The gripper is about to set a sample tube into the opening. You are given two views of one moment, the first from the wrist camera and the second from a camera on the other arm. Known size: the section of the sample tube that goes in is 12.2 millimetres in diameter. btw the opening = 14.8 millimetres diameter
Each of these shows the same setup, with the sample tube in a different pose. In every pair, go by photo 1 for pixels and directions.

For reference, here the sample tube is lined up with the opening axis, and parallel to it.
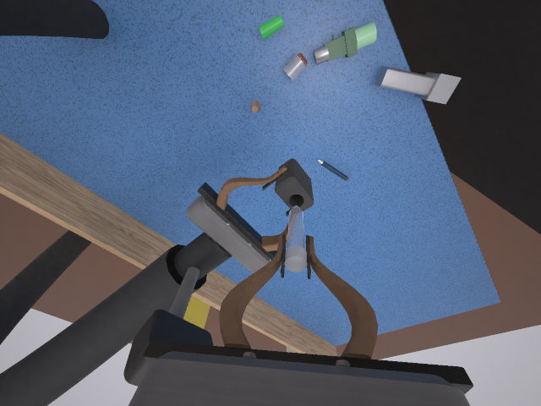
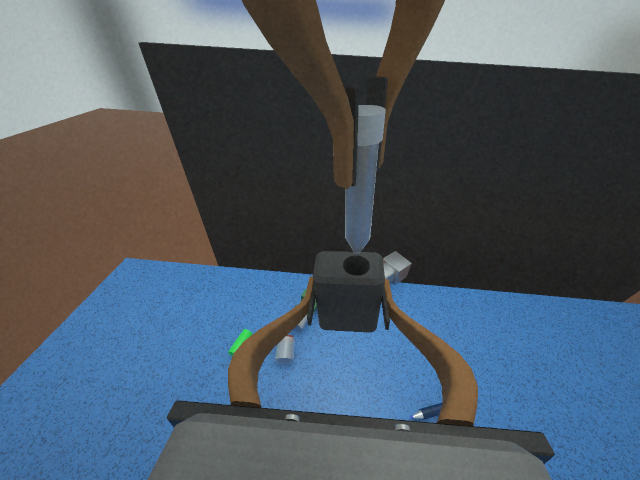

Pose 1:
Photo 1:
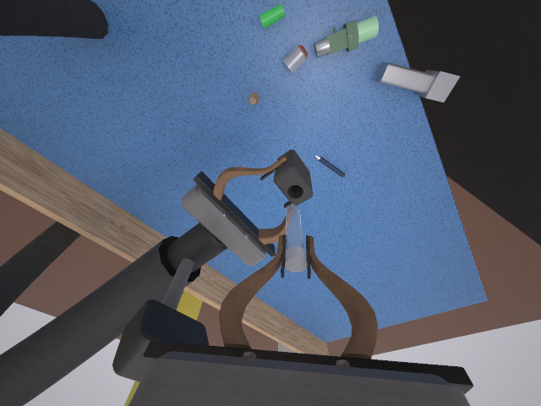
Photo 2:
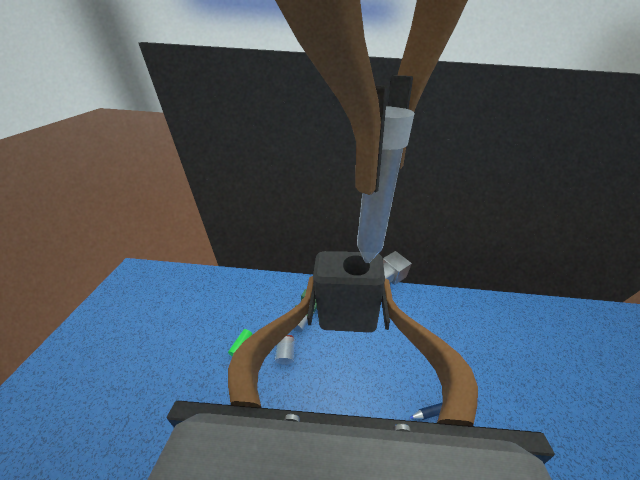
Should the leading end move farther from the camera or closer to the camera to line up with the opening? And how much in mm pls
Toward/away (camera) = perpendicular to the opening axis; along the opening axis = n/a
7.9 mm closer

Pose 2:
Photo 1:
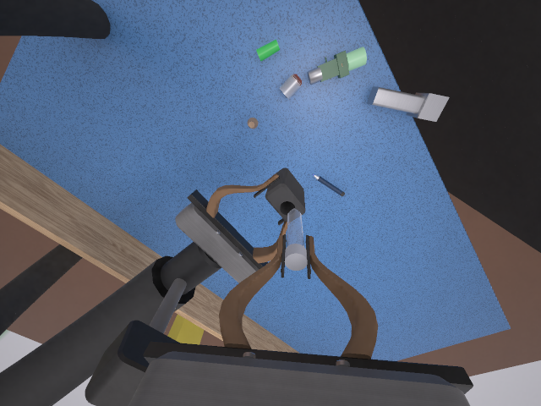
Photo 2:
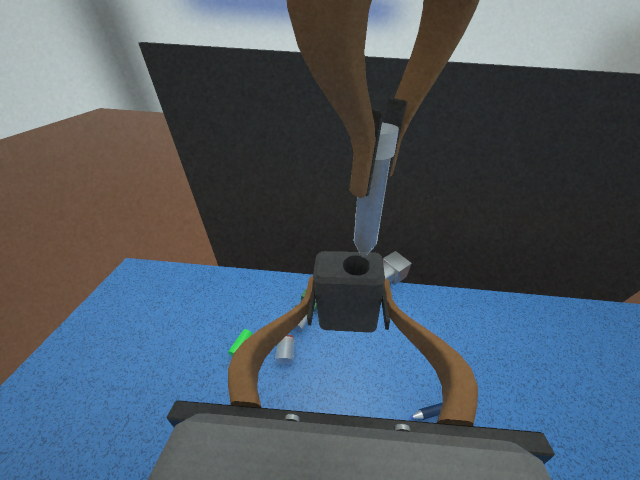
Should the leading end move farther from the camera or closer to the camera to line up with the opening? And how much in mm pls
0.3 mm farther

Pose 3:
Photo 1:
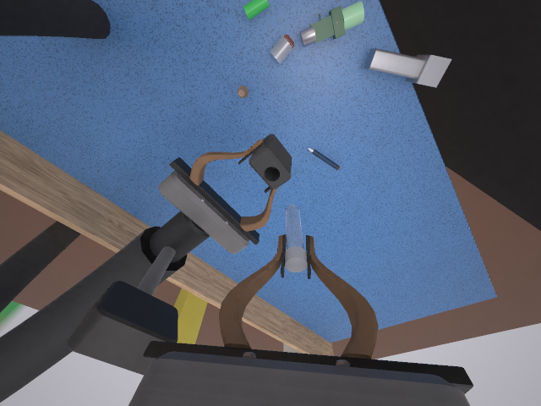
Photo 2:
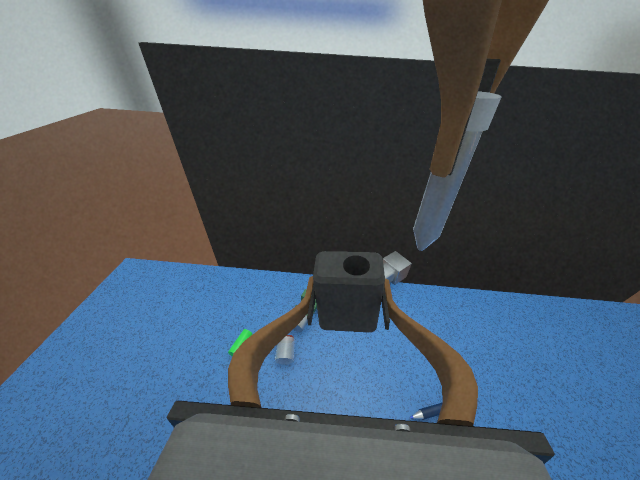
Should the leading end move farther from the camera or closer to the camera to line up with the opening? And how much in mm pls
22.2 mm closer

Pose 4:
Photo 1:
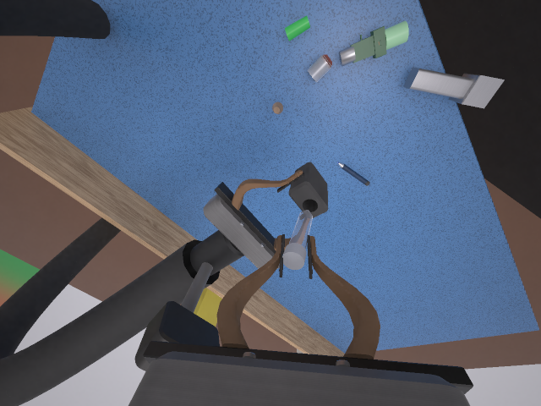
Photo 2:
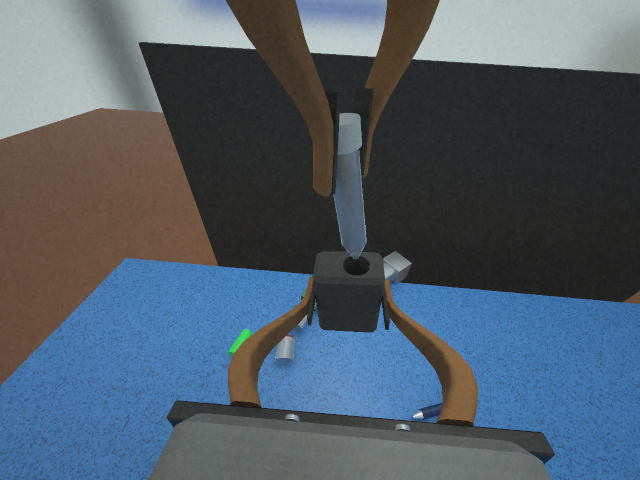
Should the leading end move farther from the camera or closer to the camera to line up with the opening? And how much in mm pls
0.8 mm closer

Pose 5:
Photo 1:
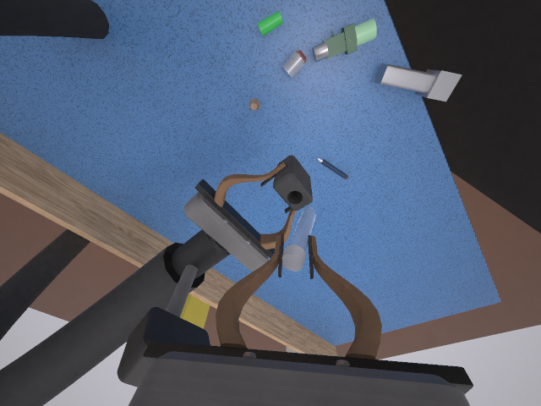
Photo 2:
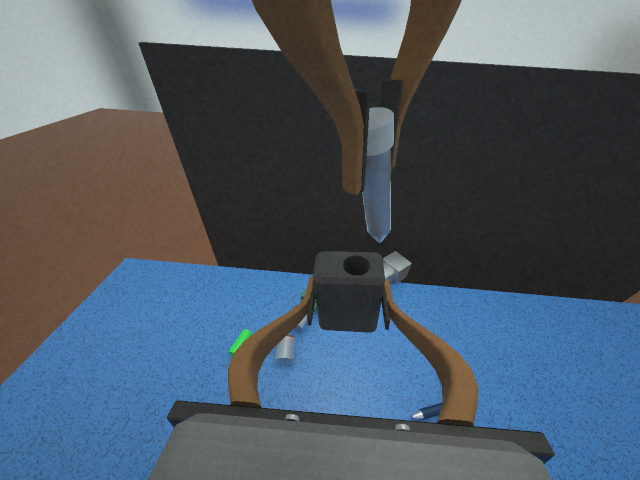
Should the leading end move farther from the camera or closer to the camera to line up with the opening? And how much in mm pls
5.3 mm closer
